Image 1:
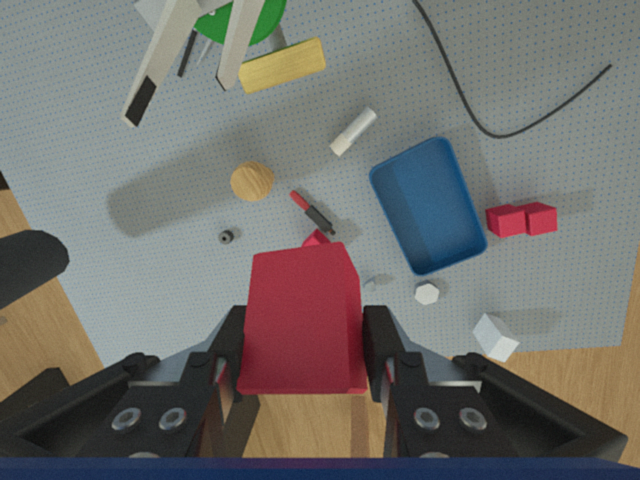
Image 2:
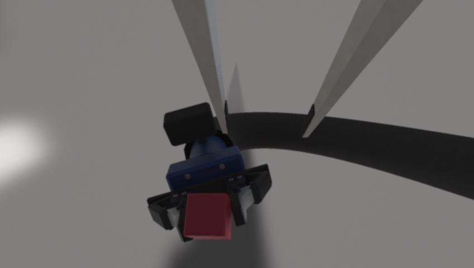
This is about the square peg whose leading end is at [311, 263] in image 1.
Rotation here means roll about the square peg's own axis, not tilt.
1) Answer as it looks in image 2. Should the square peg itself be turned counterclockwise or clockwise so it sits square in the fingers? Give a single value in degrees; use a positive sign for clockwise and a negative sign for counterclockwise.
-16
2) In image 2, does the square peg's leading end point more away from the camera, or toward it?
Toward
